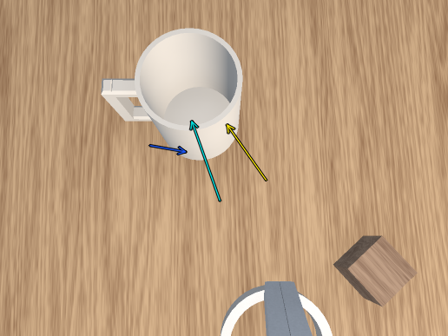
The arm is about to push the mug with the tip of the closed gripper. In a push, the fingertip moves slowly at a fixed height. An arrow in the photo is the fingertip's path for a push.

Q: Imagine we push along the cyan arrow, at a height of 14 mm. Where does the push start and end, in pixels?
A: From (219, 200) to (191, 121)

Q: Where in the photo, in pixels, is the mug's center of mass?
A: (188, 106)

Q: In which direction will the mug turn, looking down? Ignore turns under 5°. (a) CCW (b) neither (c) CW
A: b
